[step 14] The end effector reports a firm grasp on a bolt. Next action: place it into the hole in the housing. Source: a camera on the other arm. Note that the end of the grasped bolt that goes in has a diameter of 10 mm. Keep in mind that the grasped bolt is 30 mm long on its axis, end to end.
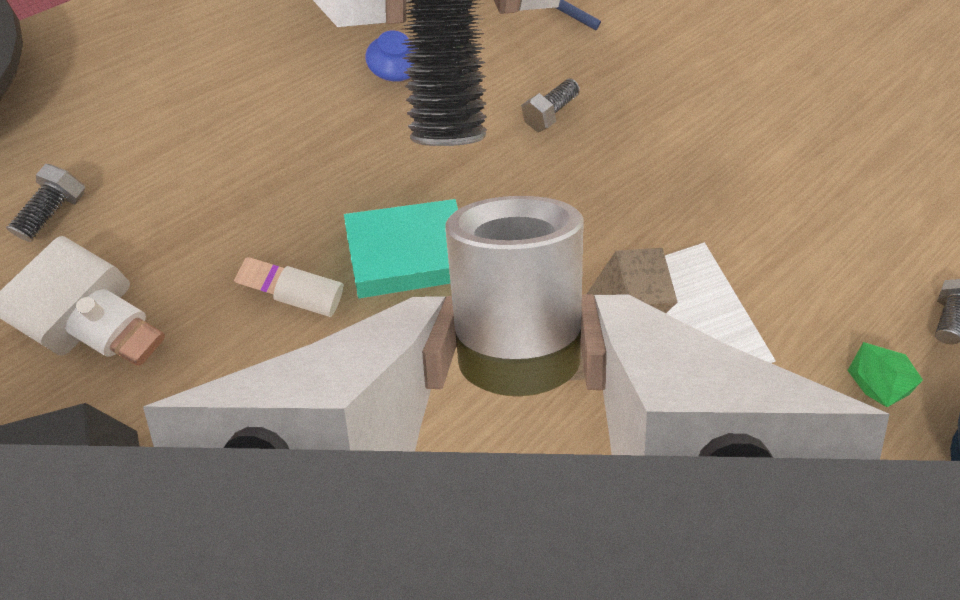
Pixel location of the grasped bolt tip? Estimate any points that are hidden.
[448, 138]
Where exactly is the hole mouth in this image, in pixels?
[513, 218]
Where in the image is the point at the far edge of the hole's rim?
[511, 204]
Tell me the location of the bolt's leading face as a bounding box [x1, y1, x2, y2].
[410, 131, 486, 146]
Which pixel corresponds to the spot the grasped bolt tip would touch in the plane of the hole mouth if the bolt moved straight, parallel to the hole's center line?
[455, 226]
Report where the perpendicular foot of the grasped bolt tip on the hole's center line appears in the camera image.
[510, 130]
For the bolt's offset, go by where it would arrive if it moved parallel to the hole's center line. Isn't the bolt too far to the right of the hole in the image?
No
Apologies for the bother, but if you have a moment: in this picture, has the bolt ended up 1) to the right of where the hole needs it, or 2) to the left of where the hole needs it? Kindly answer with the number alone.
2
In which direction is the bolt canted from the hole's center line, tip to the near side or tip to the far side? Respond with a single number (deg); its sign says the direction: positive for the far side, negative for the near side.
-3
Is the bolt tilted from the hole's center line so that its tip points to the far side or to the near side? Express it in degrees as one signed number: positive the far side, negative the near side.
-3
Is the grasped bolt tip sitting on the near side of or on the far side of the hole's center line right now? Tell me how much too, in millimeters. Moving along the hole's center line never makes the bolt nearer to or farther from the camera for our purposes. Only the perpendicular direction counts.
2 mm to the near side
